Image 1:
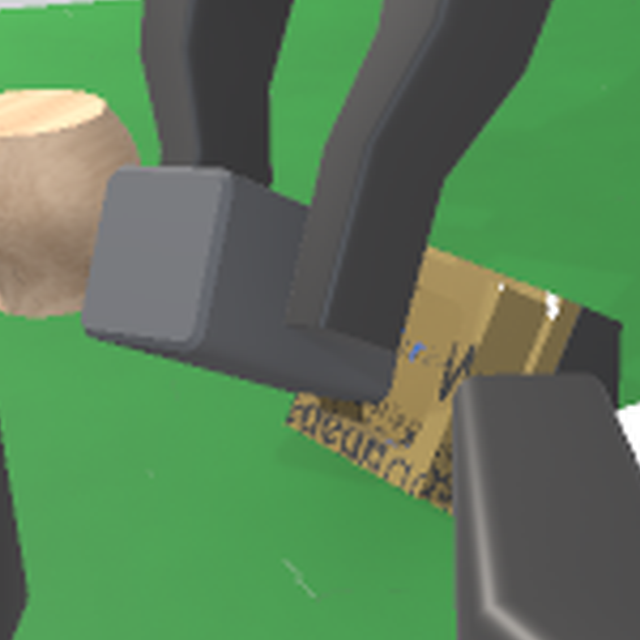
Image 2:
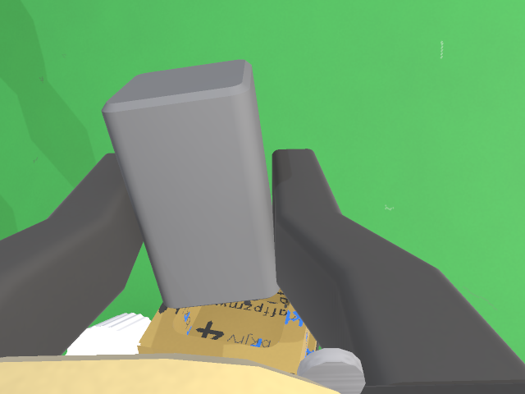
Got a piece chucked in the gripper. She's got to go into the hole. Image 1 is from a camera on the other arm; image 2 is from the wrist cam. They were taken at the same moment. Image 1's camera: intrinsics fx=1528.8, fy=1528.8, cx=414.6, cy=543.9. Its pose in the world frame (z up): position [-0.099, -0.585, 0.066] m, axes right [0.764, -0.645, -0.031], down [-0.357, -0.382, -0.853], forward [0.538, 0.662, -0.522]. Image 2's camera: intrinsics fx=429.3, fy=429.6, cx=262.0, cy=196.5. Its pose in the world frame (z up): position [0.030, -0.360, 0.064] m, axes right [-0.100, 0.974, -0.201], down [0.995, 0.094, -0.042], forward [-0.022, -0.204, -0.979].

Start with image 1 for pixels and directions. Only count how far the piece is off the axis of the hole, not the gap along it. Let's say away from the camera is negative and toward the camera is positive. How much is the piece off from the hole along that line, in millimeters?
+1.5 mm
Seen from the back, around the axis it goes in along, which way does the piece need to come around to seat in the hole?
Clockwise
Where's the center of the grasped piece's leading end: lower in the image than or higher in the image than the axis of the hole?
higher
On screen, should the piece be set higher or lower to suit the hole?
lower
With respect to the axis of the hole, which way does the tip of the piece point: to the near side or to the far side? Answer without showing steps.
far side
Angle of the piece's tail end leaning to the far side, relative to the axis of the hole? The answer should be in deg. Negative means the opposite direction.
-7
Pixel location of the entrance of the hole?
[387, 358]
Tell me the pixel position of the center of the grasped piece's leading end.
[347, 322]
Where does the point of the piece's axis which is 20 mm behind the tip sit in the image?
[270, 296]
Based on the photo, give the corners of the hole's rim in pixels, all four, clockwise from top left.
[367, 264], [469, 307], [408, 457], [312, 406]
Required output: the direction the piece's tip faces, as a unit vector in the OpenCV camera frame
[0.58, 0.10, 0.81]
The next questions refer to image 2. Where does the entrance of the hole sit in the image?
[236, 300]
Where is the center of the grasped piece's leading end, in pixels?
[225, 269]
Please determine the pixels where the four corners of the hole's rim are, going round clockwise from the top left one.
[205, 262], [296, 274], [277, 350], [167, 331]
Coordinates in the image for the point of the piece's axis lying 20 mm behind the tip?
[209, 199]
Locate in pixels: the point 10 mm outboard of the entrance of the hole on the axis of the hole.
[235, 271]
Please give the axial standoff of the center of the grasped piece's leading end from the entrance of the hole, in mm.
13.4
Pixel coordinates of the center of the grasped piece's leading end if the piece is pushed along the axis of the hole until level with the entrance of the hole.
[228, 309]
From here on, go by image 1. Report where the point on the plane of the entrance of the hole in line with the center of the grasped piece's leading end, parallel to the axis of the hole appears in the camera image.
[399, 341]
